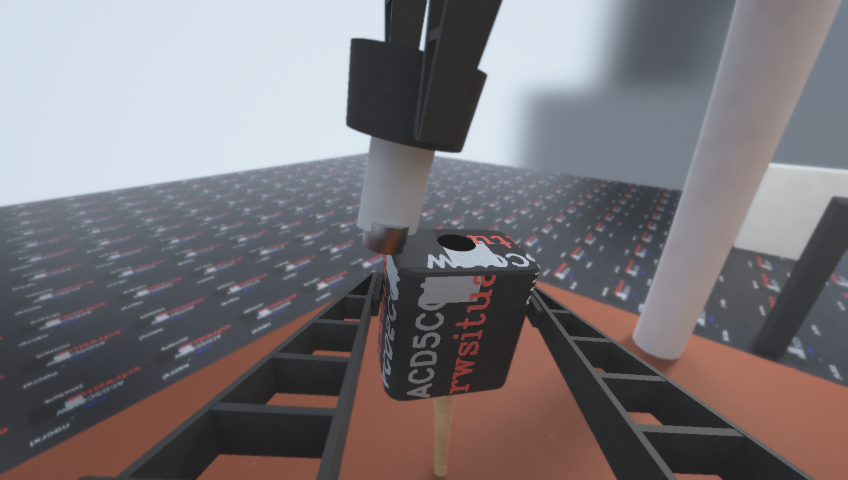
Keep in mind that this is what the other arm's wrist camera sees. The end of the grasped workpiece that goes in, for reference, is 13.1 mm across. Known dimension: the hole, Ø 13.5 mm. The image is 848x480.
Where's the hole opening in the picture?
(456, 242)
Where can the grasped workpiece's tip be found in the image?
(384, 245)
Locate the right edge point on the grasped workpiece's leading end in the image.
(404, 249)
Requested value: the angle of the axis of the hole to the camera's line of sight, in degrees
65.9
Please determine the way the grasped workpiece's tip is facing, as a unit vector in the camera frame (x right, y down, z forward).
[-0.22, 0.89, 0.39]
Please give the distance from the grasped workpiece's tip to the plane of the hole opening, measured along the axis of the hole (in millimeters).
3
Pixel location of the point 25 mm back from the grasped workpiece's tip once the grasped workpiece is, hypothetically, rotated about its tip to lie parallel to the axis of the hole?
(390, 161)
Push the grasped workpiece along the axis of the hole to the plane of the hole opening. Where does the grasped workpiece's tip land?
(383, 253)
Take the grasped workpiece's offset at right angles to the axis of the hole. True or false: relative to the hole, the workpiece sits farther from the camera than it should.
False
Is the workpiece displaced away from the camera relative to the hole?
No
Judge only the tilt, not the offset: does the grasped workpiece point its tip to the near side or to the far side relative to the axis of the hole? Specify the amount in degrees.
1.4 degrees to the near side
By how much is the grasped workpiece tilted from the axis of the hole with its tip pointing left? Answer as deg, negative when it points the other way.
6.2
